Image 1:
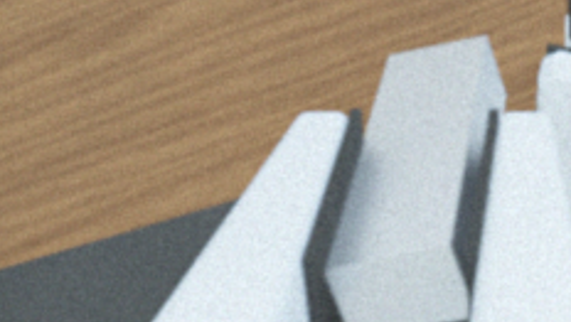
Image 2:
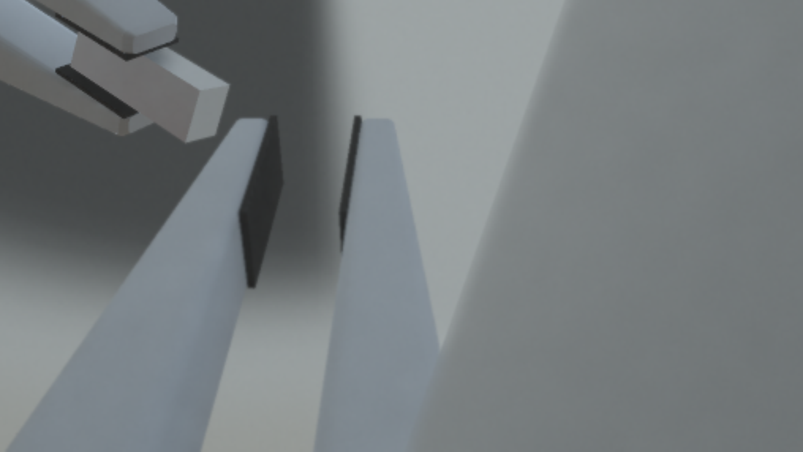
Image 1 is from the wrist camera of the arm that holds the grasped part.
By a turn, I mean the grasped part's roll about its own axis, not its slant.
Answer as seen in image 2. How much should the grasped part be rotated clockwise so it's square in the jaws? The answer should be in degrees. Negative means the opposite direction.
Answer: -13
